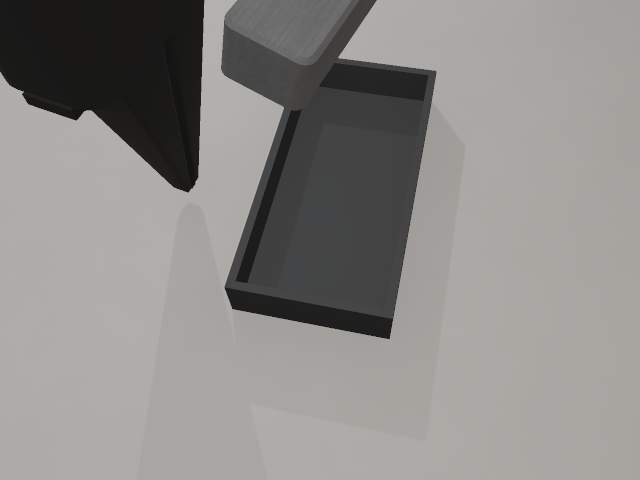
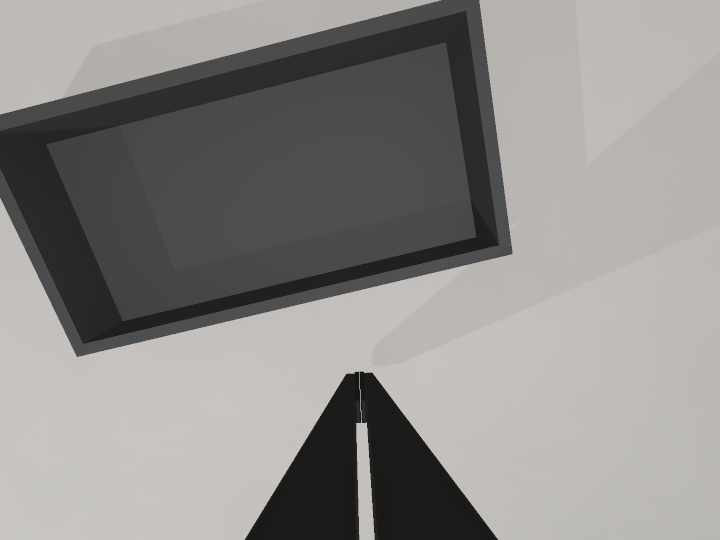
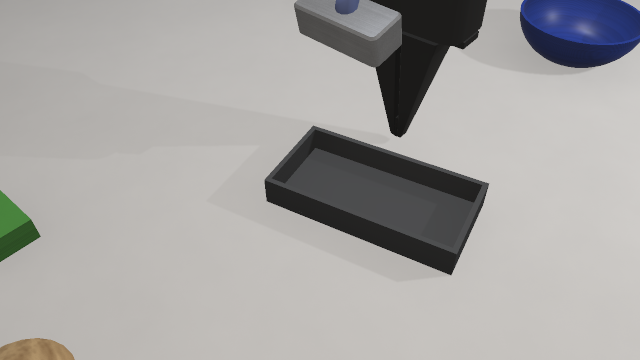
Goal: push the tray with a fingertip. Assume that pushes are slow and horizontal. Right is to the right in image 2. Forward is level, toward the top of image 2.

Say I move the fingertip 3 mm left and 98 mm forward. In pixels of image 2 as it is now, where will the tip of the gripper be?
(349, 122)

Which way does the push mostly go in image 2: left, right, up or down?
up

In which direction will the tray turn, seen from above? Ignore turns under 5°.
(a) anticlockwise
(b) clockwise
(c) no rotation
a

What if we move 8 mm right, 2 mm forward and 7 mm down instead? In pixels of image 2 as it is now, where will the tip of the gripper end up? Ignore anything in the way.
(377, 367)

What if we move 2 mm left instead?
(353, 381)

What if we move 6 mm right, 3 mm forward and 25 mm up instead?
(380, 413)

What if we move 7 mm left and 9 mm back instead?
(343, 400)
